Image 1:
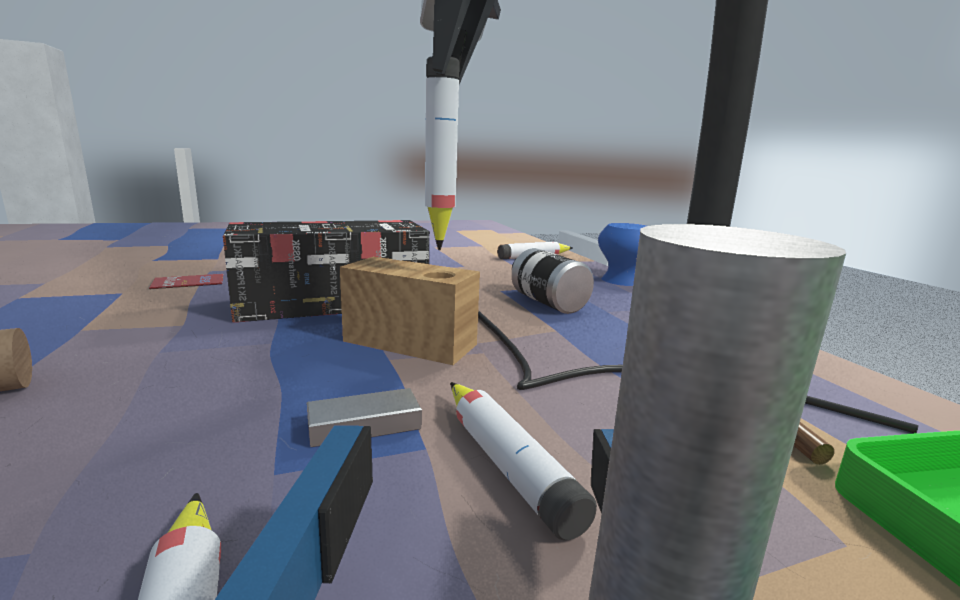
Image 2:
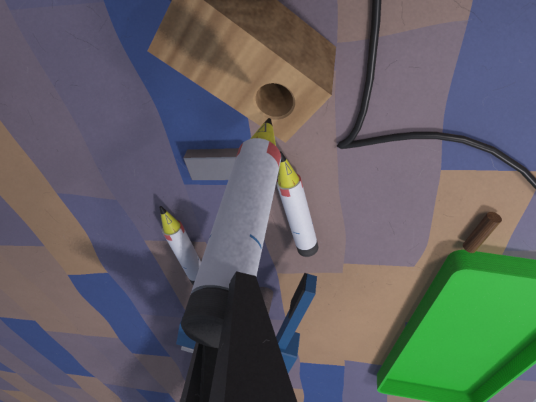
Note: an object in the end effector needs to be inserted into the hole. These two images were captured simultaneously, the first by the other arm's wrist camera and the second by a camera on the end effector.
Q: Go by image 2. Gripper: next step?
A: It's lined up and straight, so slide it straight in.

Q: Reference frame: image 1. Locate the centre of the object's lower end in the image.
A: (439, 250)

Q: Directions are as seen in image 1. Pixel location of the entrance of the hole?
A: (438, 274)

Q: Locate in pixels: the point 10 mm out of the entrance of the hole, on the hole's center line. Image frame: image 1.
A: (439, 255)

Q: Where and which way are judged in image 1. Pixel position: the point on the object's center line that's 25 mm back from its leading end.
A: (440, 201)

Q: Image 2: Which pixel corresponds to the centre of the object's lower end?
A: (269, 119)

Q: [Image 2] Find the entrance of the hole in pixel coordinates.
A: (273, 101)

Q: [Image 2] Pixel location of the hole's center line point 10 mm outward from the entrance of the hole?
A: (270, 115)

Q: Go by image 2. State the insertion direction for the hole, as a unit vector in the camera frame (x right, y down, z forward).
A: [0.16, -0.71, 0.69]

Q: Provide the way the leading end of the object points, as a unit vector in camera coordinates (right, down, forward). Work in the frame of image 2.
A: [0.16, -0.71, 0.69]

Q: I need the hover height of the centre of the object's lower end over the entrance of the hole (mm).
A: 13.0

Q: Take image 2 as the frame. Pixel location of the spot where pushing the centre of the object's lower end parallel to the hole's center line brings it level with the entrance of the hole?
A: (274, 101)

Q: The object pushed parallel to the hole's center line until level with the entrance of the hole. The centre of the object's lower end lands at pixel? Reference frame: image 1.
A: (438, 274)
